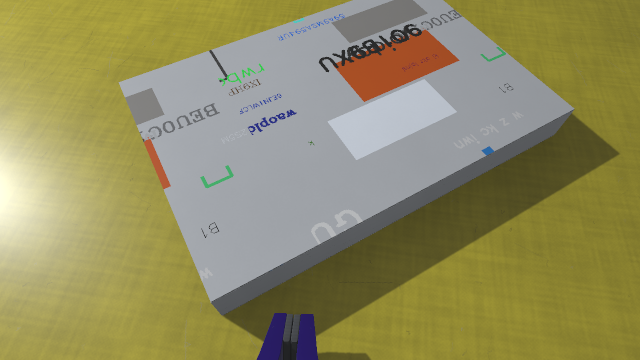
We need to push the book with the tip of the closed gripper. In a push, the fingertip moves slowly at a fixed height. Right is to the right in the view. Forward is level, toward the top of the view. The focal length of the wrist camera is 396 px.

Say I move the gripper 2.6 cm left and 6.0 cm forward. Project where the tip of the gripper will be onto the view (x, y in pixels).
(241, 185)

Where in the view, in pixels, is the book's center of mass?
(340, 109)

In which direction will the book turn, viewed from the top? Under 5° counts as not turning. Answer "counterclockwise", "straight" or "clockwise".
clockwise
